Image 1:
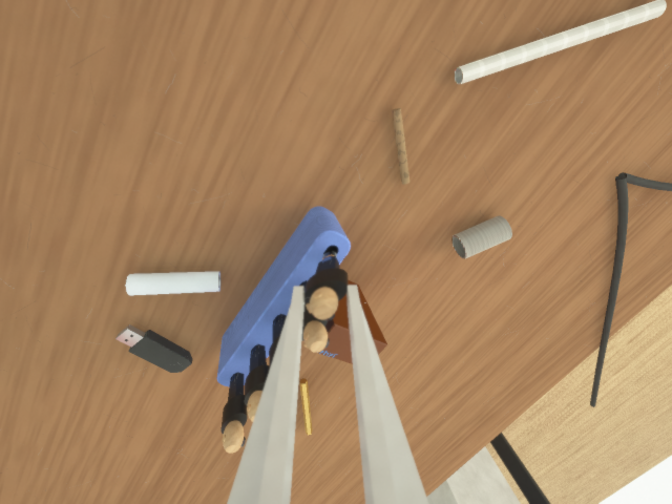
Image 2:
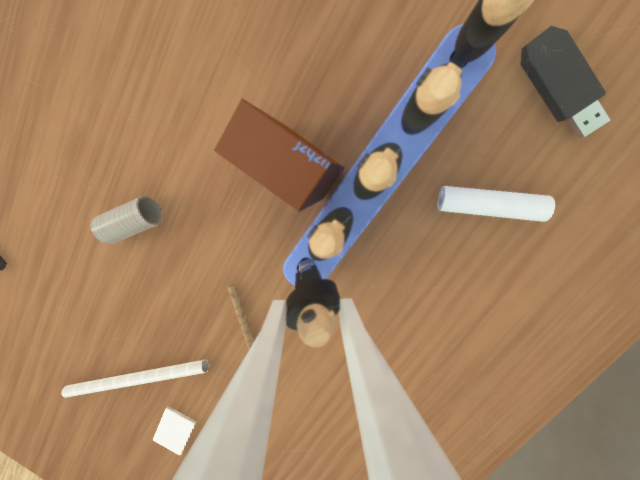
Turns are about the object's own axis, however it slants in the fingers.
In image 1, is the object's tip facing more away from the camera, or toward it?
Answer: Away

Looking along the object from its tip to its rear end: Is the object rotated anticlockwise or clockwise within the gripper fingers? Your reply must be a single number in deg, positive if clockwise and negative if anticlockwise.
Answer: 25

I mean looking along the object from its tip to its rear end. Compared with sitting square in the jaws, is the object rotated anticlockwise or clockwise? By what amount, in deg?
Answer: 25° clockwise
